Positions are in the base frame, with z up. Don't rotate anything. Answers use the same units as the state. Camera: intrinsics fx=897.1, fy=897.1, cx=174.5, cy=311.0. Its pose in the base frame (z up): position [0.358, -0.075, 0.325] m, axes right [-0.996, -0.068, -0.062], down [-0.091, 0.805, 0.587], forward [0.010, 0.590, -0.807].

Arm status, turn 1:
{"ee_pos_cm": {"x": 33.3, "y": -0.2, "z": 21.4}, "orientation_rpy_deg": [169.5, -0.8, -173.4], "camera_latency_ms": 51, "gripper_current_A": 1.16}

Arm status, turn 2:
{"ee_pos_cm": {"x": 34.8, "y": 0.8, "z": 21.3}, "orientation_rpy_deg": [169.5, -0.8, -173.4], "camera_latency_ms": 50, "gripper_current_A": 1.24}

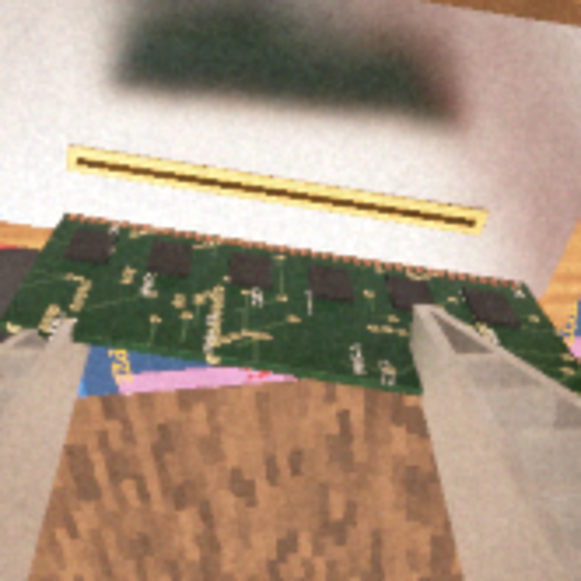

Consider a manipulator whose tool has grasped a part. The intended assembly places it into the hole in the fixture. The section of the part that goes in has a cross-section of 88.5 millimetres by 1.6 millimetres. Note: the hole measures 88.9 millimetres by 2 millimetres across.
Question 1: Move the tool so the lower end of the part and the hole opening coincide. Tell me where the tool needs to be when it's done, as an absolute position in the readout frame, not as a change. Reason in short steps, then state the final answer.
Now at {"x": 34.8, "y": 0.8, "z": 21.3}
Move by {"x": 0.2, "y": 0.3, "z": -2.9}
x: 34.8 + 0.2 = 35.0
y: 0.8 + 0.3 = 1.1
z: 21.3 - 2.9 = 18.4
So: {"x": 35.0, "y": 1.1, "z": 18.4}
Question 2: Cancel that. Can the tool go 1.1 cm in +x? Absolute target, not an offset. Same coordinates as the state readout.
{"x": 35.9, "y": 0.8, "z": 21.3}
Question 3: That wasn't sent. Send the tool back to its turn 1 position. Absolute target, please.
{"x": 33.3, "y": -0.2, "z": 21.4}
